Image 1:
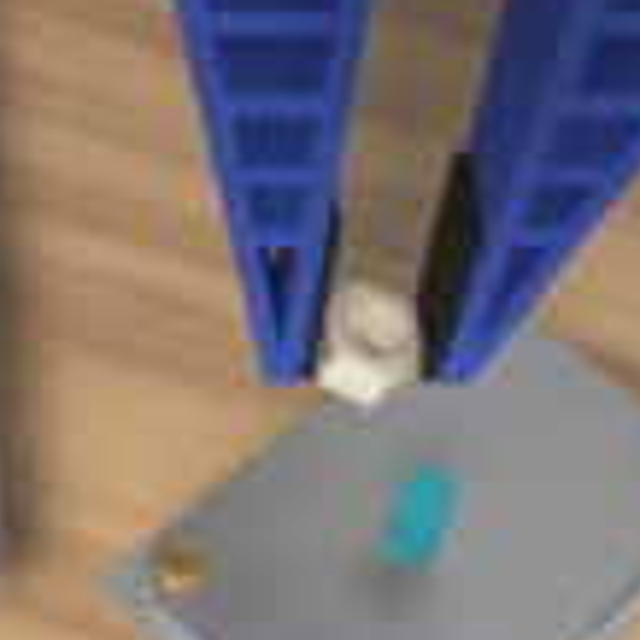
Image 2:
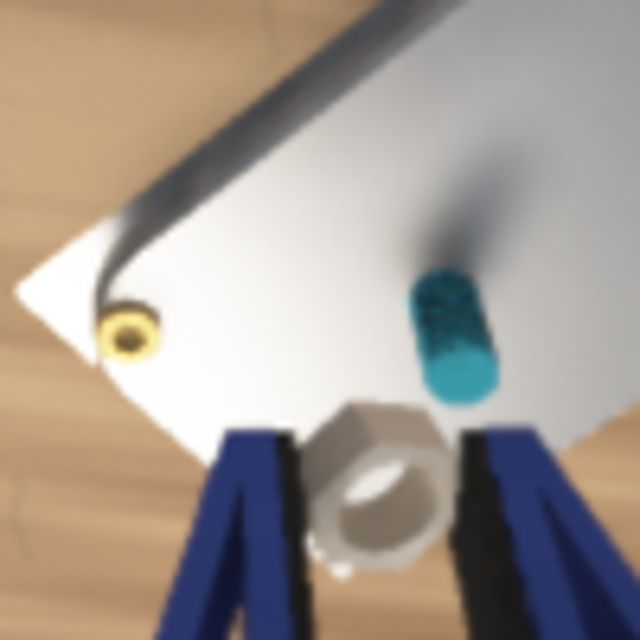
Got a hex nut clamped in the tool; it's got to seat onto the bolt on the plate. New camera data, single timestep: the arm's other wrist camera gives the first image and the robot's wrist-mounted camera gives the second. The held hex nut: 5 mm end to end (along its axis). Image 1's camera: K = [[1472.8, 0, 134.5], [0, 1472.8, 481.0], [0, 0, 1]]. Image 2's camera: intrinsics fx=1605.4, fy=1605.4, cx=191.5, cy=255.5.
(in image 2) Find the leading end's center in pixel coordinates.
[360, 460]
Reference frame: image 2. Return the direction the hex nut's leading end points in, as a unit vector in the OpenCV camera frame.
[-0.27, -0.49, 0.83]
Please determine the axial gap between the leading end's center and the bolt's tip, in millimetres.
16.8
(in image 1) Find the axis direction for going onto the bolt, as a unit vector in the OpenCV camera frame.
[0.00, 0.50, 0.86]
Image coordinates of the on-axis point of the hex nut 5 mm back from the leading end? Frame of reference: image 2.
[388, 508]
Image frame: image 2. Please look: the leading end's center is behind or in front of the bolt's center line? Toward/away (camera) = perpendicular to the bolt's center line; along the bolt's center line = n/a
In front
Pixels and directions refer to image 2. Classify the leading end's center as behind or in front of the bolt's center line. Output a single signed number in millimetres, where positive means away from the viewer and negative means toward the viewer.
-7.4
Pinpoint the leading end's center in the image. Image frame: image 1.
[353, 359]
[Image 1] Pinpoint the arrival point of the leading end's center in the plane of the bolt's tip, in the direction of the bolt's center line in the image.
[333, 449]
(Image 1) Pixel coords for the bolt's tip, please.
[428, 492]
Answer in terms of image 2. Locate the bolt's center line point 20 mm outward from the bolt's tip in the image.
[507, 555]
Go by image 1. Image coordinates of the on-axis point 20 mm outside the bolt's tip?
[465, 386]
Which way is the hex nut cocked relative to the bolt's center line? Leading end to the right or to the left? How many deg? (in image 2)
15° left
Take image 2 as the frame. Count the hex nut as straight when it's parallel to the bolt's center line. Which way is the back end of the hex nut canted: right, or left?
It's canted right.
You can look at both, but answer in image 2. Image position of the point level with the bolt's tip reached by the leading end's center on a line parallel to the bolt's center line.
[339, 319]
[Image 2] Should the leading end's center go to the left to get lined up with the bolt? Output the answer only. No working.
No
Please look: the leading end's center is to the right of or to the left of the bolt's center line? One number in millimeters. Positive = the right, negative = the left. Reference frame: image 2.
-8.2
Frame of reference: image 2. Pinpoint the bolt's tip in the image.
[463, 377]
